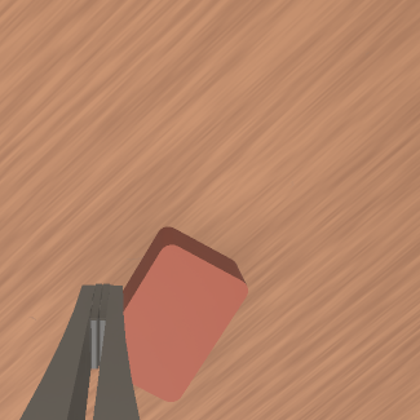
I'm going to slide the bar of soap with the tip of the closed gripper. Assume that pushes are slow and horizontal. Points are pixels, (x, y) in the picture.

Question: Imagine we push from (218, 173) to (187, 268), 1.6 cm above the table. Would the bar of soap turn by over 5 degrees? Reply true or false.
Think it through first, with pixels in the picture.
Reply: In the picture, it goes mostly down.
The center of mass is at (169, 312). Projected to the push's height, it's at (170, 317).
The push's line passes through the center of mass.
Pushing down, through the center of mass, slides it with almost no turn.
Answer: false
